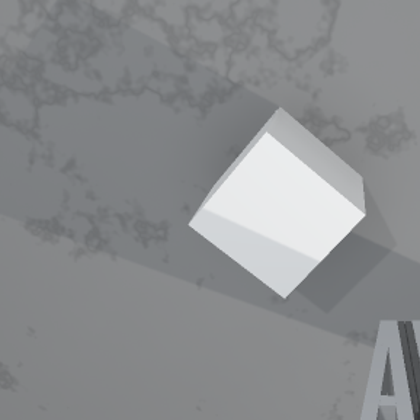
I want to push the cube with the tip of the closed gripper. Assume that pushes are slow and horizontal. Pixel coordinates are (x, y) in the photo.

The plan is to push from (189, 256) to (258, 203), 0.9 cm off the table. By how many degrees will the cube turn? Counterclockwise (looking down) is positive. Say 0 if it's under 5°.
0

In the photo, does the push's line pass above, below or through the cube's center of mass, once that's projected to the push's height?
Through it

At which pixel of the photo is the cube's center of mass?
(282, 199)

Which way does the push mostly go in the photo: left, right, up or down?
right
